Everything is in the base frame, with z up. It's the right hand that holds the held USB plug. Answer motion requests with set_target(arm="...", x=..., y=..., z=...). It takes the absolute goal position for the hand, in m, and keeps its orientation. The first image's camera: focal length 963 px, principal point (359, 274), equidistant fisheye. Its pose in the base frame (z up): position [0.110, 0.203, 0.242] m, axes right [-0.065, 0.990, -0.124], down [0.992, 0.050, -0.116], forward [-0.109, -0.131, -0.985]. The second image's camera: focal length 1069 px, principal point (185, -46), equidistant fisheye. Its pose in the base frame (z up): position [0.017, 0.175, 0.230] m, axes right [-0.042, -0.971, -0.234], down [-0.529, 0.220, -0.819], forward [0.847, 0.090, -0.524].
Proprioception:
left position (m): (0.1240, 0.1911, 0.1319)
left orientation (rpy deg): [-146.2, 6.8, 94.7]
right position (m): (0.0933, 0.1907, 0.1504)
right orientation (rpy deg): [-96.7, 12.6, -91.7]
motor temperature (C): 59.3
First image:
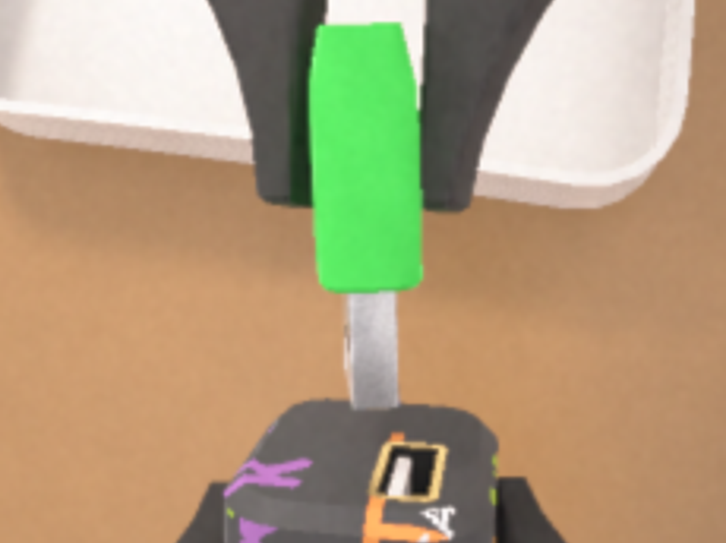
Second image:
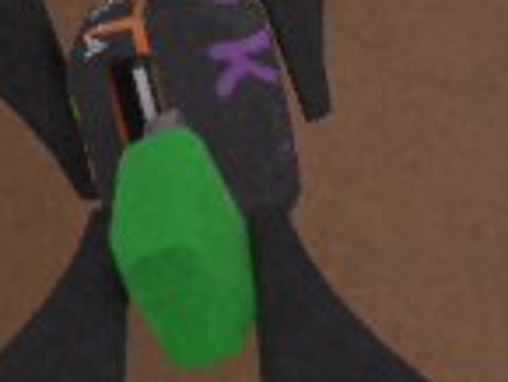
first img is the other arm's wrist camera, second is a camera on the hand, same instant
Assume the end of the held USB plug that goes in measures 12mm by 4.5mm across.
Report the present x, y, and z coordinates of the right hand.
(0.0933, 0.1907, 0.1504)
